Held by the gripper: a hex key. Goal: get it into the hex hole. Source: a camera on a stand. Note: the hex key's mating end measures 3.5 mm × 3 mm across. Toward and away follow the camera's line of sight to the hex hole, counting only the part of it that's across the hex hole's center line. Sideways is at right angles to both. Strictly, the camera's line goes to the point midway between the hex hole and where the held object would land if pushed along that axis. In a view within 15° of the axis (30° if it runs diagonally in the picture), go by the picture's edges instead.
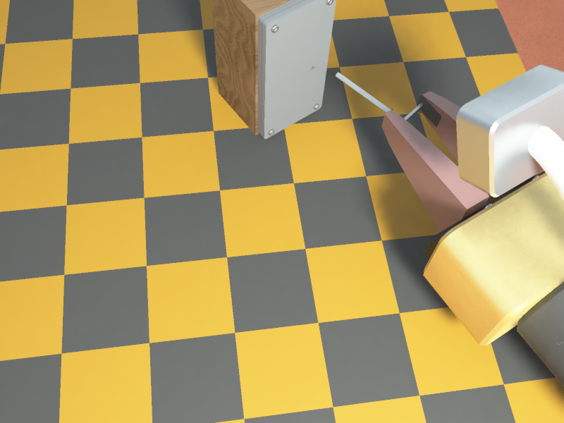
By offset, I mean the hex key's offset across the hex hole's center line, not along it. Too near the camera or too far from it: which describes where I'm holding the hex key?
Too far from it.
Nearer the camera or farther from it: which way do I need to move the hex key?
Nearer the camera.
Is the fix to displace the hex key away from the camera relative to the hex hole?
No
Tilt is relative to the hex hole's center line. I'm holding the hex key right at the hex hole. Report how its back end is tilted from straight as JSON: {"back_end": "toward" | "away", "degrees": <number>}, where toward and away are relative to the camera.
{"back_end": "away", "degrees": 5}
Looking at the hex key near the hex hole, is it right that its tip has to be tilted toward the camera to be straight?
No
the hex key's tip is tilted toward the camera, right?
yes
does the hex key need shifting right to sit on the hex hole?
no
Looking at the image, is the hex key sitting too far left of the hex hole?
No
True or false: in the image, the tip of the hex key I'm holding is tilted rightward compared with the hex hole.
False
